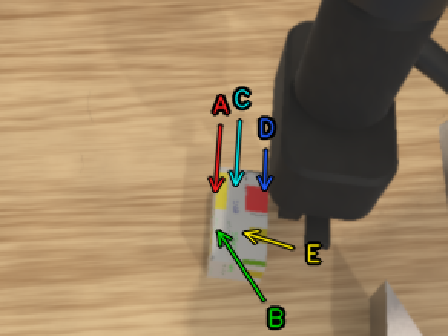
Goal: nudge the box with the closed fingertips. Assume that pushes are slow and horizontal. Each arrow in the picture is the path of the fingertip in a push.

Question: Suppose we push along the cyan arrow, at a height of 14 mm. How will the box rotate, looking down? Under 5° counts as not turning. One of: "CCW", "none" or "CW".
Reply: none
